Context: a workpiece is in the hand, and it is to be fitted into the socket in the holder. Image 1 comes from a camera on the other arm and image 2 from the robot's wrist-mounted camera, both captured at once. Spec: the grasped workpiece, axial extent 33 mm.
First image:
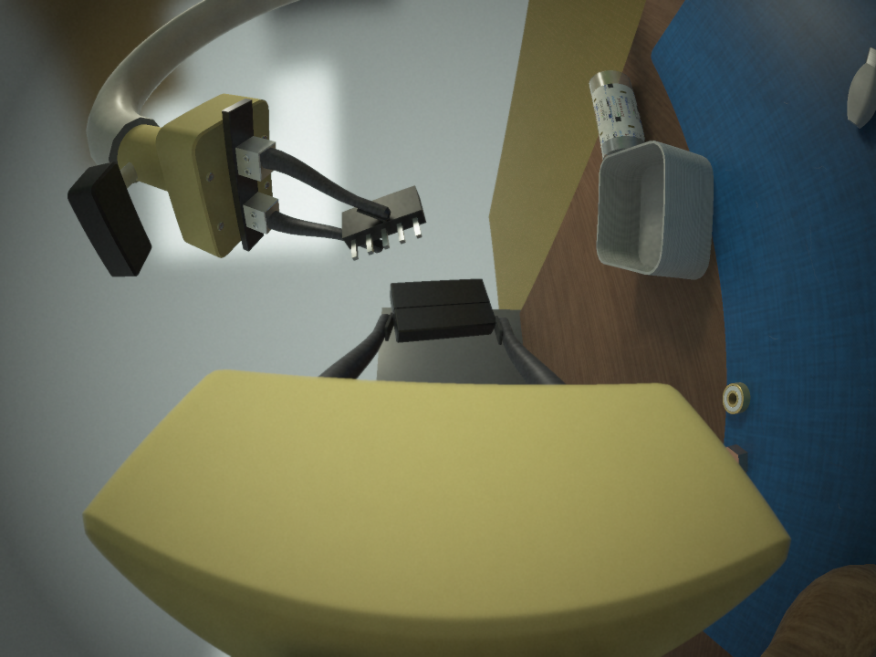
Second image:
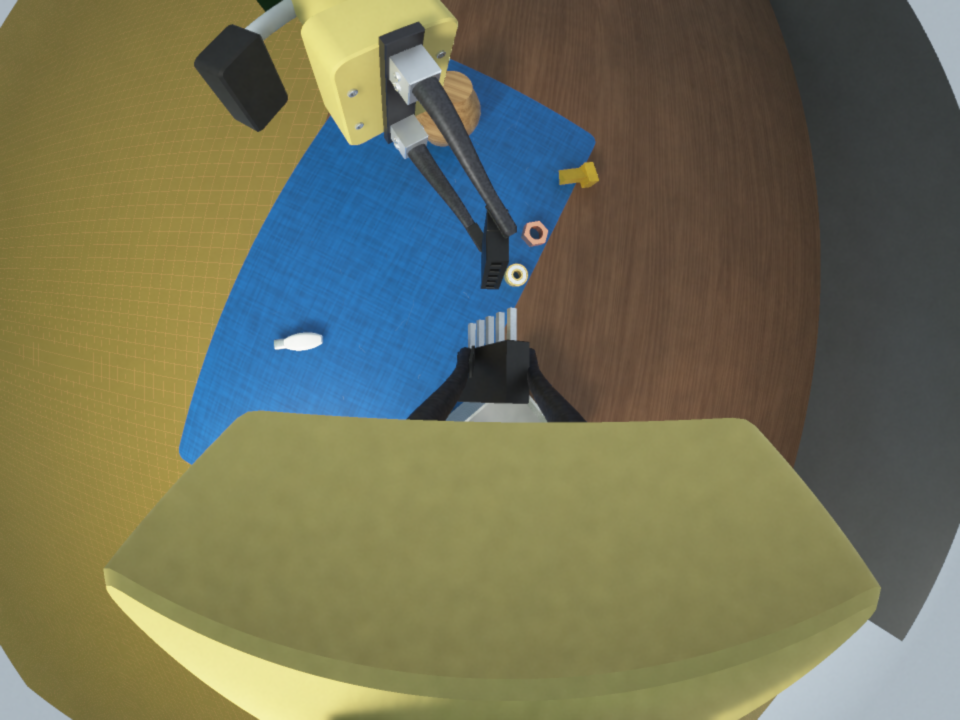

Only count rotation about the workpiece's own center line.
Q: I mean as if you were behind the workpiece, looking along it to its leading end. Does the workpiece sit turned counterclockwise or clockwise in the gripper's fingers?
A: clockwise

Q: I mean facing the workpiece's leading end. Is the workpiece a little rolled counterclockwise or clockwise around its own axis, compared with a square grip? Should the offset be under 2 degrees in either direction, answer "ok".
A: counterclockwise

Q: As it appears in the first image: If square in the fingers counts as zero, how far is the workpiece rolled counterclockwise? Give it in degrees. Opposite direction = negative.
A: 29

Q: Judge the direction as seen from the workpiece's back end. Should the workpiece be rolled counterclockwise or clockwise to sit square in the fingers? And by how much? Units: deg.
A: 29 degrees counterclockwise
